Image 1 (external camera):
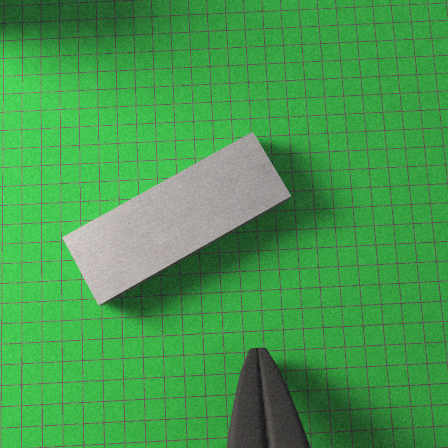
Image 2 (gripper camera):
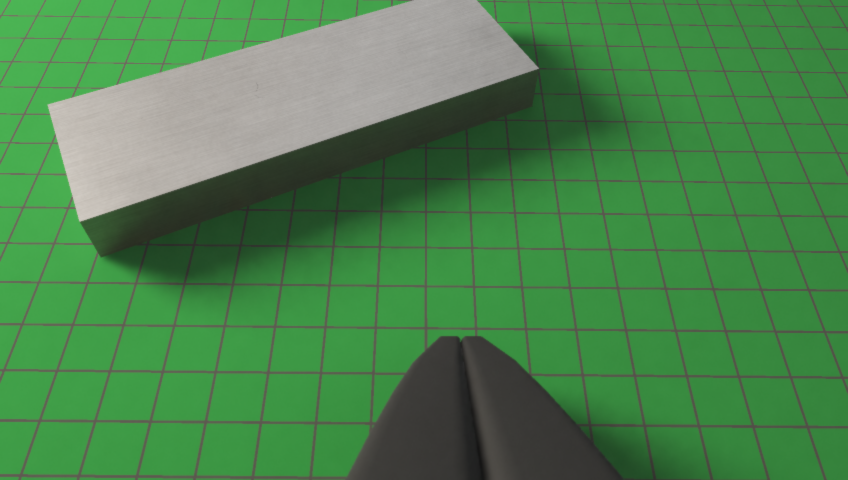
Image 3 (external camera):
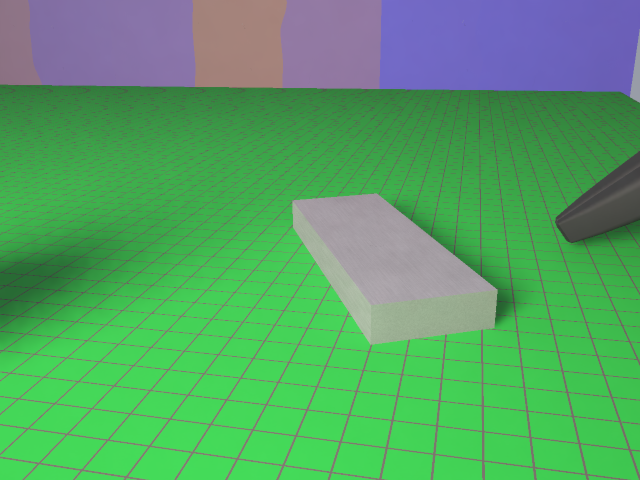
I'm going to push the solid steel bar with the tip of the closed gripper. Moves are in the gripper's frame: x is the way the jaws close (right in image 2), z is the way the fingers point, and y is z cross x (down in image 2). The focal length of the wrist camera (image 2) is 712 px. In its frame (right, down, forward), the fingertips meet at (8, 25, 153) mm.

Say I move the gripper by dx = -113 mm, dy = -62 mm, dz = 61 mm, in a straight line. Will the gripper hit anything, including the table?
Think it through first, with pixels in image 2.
Path of the gripper's tip: (460, 357) to (36, 48)
Height above the table: 7 mm to 20 mm
After 75 mm, a finger hits the solid steel bar at (202, 180).
Answer: Yes.

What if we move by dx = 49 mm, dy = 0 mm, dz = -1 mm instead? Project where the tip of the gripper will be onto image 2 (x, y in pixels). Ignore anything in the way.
(687, 360)
